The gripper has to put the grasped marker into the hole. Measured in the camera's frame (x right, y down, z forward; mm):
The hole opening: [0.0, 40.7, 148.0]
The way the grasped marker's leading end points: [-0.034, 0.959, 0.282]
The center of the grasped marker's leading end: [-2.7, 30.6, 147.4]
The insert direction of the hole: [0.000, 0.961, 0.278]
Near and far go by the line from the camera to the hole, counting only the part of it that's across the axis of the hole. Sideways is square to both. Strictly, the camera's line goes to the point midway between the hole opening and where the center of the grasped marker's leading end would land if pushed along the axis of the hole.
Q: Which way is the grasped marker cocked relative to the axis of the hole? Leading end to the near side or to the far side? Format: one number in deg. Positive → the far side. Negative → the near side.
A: 0
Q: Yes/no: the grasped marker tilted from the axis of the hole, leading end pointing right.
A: no
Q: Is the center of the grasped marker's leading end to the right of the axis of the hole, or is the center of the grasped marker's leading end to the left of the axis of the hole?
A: left
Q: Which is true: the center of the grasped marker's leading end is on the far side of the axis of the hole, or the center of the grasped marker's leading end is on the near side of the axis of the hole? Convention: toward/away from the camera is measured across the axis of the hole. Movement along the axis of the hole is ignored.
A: far side
